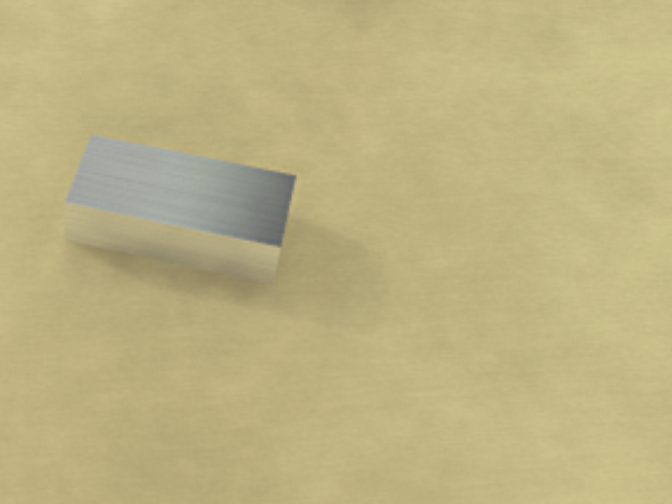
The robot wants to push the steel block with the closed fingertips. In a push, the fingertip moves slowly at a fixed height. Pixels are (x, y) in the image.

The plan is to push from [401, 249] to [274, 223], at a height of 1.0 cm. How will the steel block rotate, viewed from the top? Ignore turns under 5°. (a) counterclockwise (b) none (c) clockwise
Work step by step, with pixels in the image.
In the image, it goes mostly left.
The center of mass is at [179, 207]. Projected to the push's height, it's at [180, 202].
The push's line passes through the center of mass.
Pushing left, through the center of mass, slides it with almost no turn.
Answer: b
